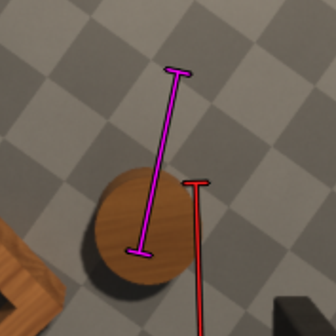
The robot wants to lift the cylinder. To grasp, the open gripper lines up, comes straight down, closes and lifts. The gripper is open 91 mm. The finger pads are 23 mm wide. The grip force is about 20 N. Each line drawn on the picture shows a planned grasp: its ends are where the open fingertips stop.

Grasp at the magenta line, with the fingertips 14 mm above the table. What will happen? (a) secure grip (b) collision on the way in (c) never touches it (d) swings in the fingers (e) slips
b
